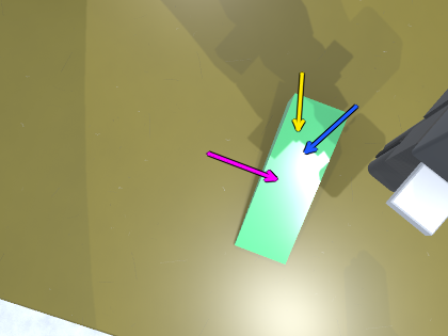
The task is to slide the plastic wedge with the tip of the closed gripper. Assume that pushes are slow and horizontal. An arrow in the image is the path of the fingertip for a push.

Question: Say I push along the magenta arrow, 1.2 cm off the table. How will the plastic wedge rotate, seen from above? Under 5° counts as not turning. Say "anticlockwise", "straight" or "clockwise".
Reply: anticlockwise

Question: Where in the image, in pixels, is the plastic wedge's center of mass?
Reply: (295, 162)

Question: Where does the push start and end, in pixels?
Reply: From (208, 153) to (275, 178)
